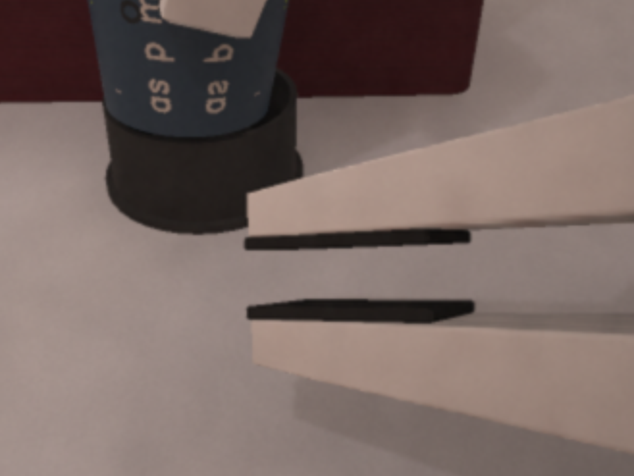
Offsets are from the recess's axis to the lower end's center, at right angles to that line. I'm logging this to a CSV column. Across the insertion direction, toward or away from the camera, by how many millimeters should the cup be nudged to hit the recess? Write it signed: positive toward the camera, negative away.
-7.3
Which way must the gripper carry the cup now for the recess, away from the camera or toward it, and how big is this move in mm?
Away from the camera, 7.3 mm.
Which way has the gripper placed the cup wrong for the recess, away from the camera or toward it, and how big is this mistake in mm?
Toward the camera, 7.3 mm.
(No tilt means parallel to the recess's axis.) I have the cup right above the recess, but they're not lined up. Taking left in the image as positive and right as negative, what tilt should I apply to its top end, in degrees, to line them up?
5°
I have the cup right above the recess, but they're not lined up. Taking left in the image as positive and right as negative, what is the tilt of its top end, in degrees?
-5°
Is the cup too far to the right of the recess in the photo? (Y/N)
N
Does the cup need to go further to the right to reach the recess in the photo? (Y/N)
Y
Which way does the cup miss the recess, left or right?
left
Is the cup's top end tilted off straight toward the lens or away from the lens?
Away from the lens, 3 degrees.
